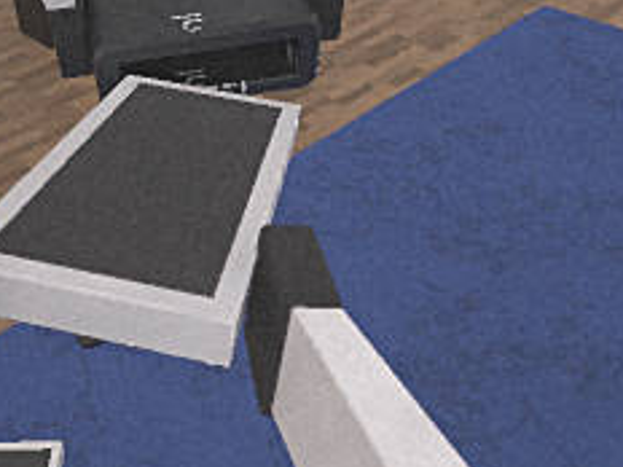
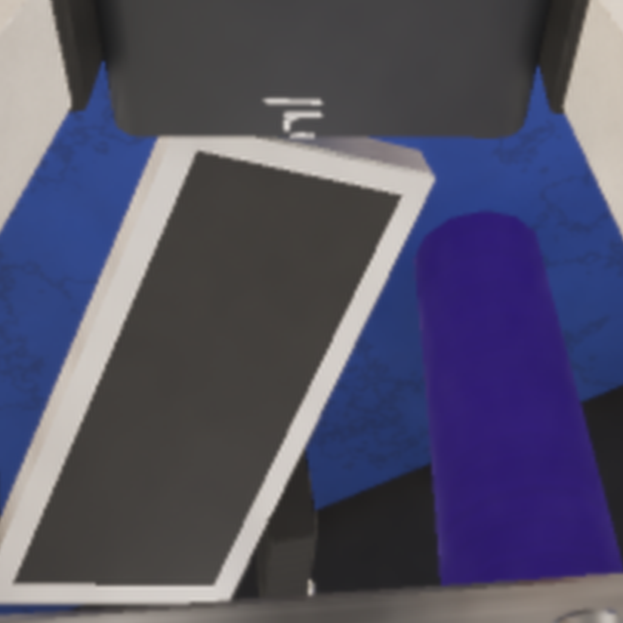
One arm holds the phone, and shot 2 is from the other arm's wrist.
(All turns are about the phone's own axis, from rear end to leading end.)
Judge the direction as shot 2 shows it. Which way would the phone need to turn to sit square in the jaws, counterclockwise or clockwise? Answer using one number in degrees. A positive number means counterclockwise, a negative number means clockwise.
-2

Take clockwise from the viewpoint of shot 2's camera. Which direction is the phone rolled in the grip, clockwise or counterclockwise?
counterclockwise
